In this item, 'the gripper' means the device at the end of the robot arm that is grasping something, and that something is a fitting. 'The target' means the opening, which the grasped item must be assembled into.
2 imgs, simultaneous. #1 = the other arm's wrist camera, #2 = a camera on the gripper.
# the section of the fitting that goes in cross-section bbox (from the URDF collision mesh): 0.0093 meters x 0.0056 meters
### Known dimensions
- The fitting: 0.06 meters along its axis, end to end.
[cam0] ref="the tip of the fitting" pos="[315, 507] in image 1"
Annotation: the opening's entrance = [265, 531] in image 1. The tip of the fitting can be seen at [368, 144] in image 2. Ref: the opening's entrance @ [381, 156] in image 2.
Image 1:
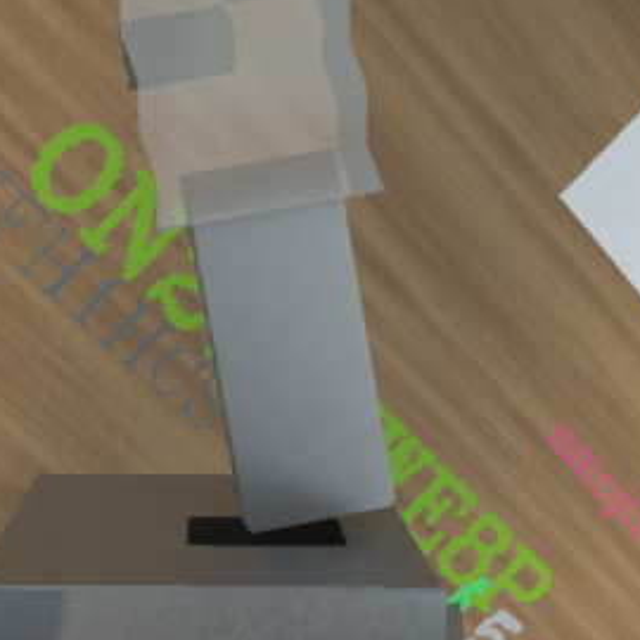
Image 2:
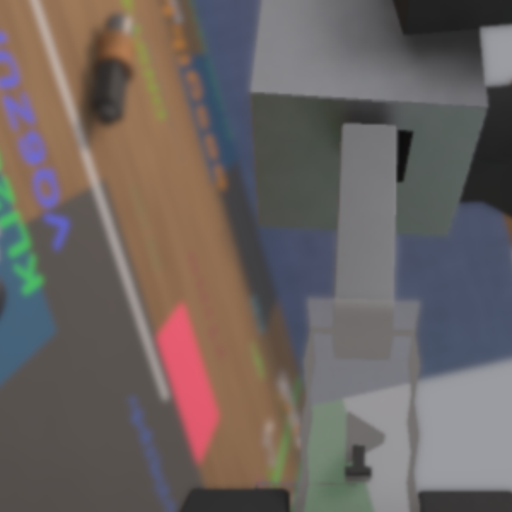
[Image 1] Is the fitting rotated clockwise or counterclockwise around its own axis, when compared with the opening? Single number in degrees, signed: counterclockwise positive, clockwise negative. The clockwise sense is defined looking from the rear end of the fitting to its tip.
3.5
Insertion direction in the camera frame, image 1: [-0.01, 1.00, 0.08]
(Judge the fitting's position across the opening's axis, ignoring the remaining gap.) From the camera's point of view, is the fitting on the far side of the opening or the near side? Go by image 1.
The far side
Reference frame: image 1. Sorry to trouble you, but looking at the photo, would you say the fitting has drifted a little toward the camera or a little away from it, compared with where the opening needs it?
away
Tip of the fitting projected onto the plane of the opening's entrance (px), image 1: [314, 523]
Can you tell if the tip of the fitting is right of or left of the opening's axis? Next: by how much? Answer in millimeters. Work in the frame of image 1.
3 mm right
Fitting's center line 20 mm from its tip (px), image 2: [362, 328]
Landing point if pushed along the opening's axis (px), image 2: [368, 137]
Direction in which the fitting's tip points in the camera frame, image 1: [0.18, 0.98, 0.08]
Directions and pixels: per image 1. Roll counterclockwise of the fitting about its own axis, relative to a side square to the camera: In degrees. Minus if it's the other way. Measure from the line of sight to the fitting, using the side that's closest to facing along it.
5.9
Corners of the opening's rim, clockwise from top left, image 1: [188, 516], [337, 517], [348, 546], [186, 545]
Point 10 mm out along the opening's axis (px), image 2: [381, 233]
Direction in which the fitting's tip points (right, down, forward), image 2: [0.03, -0.92, 0.39]
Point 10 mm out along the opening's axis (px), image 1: [266, 370]
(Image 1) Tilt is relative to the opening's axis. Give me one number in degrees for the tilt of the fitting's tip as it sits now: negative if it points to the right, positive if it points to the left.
-10.7°
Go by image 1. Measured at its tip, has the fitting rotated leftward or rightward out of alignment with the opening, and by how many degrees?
Rightward, 10.7°
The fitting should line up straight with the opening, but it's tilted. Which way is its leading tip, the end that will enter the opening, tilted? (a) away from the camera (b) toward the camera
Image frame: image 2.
b
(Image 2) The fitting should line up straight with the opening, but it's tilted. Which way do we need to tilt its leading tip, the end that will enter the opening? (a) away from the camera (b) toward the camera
a
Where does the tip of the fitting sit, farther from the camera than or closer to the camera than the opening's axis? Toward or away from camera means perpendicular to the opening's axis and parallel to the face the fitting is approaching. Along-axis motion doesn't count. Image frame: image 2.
Closer
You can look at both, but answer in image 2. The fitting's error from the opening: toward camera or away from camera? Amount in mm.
Toward camera, 3 mm.
